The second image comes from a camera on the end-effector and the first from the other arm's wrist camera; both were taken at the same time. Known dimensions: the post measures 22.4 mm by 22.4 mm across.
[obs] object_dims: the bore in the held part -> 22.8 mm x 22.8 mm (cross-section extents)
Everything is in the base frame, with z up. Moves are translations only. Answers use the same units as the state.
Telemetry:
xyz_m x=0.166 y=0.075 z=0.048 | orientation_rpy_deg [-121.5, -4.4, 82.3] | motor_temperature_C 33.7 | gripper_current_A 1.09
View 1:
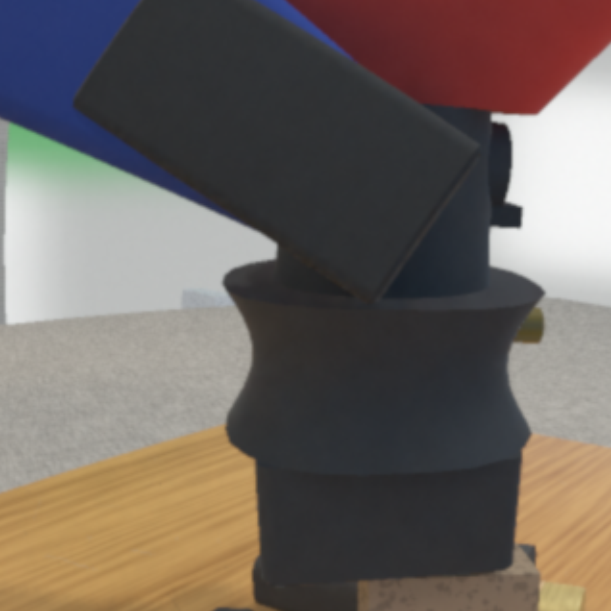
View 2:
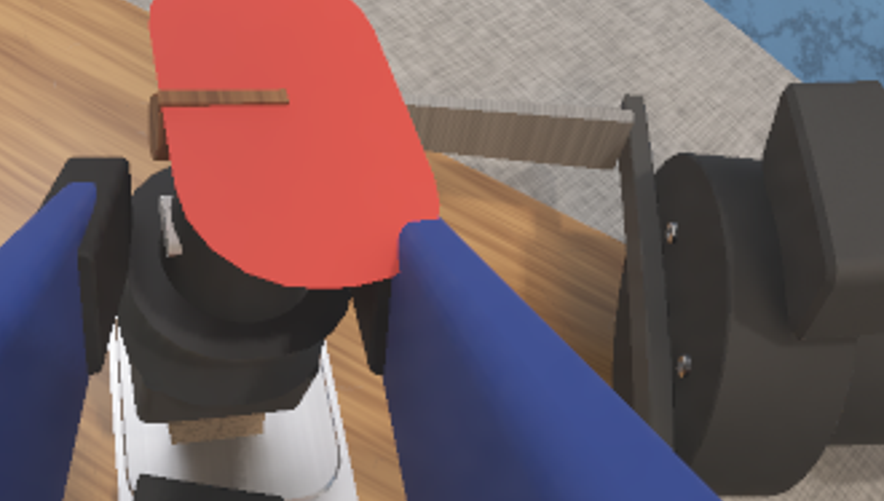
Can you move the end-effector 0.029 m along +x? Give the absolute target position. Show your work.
Now at x=0.166 y=0.075 z=0.048
Move by x=0.029 y=0.000 z=0.000
x: 0.166 + 0.029 = 0.195
y: 0.075 + 0.000 = 0.075
z: 0.048 + 0.000 = 0.048
=> x=0.195 y=0.075 z=0.048
